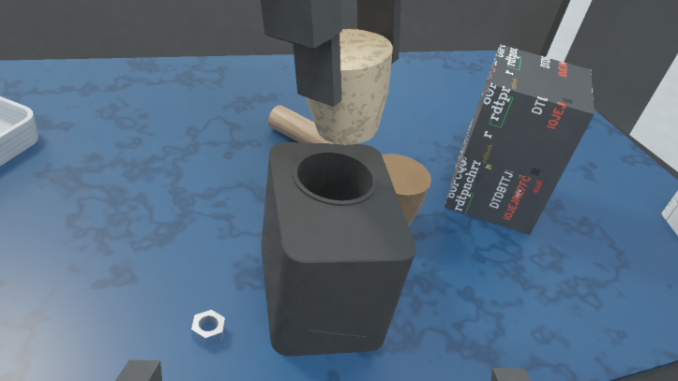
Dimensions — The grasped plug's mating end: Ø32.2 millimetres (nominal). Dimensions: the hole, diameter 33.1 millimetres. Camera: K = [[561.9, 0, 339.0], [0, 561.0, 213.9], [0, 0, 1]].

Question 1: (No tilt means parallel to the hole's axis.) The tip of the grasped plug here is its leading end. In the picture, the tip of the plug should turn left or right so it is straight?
left
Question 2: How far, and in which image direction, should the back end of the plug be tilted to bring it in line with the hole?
11° to the right
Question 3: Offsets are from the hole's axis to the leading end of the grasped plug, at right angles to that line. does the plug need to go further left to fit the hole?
yes
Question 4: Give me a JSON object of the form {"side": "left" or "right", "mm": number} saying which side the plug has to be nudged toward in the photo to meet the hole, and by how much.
{"side": "left", "mm": 1}
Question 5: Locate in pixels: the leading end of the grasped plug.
[347, 127]
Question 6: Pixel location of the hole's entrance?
[335, 175]
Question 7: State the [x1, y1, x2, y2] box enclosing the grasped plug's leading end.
[317, 111, 377, 144]
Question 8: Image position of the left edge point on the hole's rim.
[297, 168]
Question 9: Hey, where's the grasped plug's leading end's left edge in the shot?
[317, 126]
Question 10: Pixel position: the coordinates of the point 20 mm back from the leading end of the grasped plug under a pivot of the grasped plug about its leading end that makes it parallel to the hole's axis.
[356, 83]
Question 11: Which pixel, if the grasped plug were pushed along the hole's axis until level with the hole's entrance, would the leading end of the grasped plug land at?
[338, 175]
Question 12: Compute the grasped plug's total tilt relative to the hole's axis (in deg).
11°
